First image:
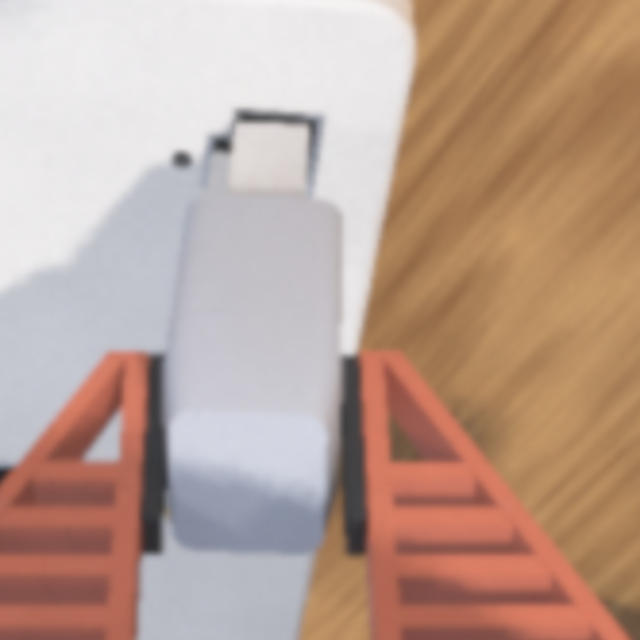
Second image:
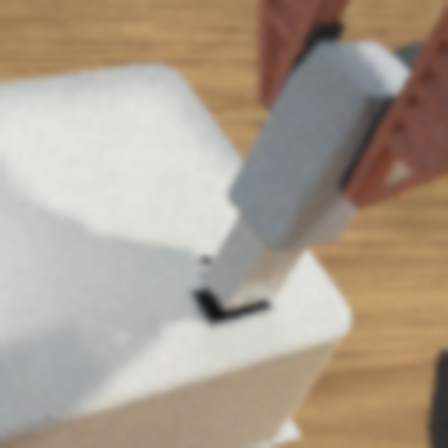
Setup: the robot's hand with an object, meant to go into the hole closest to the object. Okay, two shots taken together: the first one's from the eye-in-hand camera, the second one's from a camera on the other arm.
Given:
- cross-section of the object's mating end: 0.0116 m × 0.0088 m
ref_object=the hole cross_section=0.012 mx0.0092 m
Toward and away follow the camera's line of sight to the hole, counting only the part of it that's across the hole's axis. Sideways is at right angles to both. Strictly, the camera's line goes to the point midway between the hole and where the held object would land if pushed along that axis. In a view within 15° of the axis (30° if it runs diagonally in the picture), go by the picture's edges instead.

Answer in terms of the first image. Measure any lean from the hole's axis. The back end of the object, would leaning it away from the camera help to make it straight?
Yes
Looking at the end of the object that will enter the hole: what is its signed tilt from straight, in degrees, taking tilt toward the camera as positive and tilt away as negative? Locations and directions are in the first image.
-11°
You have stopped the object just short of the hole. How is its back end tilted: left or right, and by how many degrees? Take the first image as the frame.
Left, 2°
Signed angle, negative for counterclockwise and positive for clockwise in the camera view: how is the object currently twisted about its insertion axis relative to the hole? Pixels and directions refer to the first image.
-5°
